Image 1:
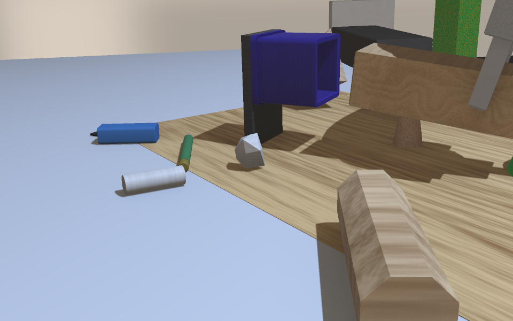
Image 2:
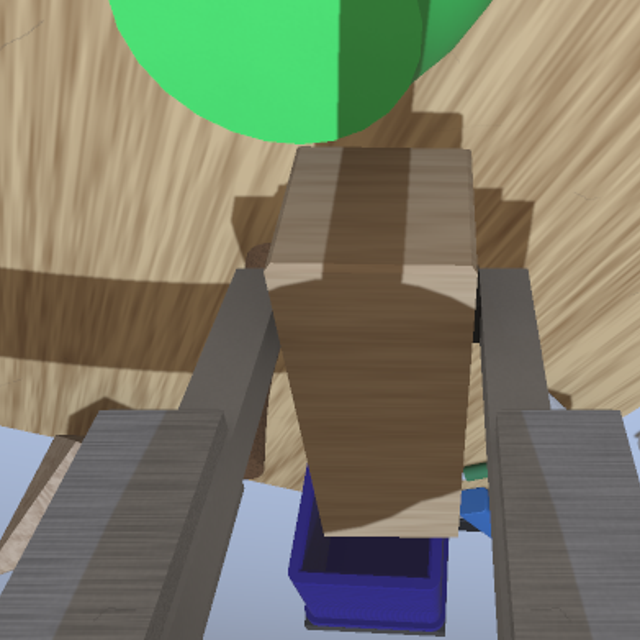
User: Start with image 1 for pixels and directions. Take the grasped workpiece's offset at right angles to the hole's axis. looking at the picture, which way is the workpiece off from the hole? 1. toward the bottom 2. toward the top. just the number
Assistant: 1
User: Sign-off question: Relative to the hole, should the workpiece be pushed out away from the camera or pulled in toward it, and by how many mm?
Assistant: Out away from the camera, 10.2 mm
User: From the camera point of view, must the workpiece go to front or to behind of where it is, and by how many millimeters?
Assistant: To behind, 10.2 mm
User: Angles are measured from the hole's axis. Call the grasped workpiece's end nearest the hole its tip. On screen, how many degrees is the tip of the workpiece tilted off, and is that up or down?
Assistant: 7°, up
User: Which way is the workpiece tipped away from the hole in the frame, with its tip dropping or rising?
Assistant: rising
